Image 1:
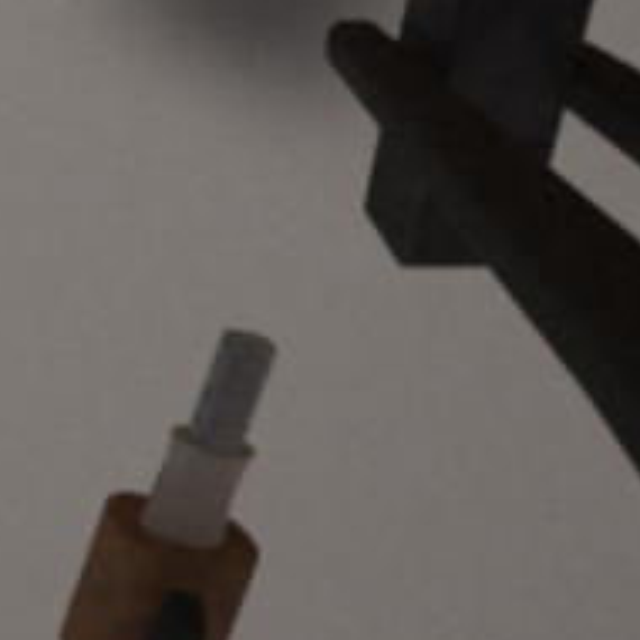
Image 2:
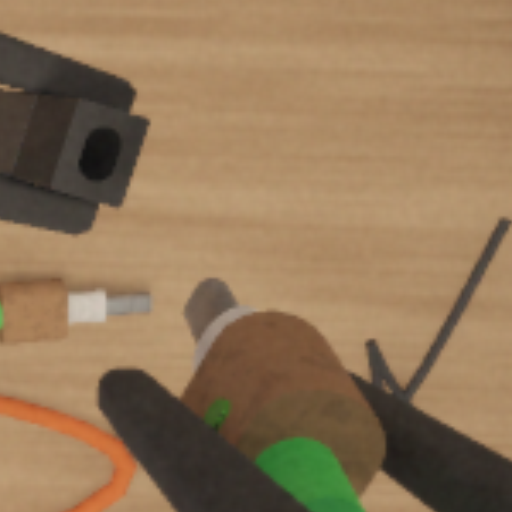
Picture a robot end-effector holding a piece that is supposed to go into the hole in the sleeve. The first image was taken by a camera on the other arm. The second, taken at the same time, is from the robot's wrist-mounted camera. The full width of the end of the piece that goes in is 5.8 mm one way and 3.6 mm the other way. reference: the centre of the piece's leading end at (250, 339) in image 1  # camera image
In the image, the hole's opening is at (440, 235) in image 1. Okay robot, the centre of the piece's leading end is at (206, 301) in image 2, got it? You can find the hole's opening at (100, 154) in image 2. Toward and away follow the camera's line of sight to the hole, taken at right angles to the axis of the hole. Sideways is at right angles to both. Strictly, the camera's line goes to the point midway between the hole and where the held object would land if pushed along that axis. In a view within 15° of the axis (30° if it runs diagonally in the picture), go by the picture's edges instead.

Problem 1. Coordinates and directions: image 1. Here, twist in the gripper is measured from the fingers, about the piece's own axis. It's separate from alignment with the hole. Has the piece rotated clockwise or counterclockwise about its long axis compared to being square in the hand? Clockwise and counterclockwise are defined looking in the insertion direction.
clockwise
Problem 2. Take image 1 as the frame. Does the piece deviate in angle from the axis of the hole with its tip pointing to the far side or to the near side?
far side
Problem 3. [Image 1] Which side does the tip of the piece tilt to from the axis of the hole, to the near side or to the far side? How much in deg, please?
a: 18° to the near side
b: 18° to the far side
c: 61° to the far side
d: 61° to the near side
b
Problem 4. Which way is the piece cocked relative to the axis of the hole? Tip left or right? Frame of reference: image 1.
right
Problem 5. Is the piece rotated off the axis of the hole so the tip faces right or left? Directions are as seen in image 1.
right
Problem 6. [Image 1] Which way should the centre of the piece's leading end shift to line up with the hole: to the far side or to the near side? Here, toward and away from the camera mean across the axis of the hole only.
near side
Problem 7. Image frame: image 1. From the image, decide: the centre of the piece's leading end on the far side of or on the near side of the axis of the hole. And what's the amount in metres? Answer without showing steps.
0.0010 m to the far side
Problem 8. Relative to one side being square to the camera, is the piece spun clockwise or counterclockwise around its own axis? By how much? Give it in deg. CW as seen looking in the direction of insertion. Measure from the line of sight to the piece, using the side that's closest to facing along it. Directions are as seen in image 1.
34° clockwise
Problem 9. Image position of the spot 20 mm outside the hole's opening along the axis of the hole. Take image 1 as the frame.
(402, 399)
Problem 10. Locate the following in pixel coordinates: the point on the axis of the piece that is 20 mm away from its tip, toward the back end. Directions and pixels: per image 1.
(189, 506)
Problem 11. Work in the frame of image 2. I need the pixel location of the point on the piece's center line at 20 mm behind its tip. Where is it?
(244, 380)
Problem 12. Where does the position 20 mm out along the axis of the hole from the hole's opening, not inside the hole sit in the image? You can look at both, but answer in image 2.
(178, 171)
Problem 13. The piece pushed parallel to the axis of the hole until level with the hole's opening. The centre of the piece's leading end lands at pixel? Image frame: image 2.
(128, 271)
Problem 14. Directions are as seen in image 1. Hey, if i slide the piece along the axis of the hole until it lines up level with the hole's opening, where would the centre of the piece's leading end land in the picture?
(277, 185)
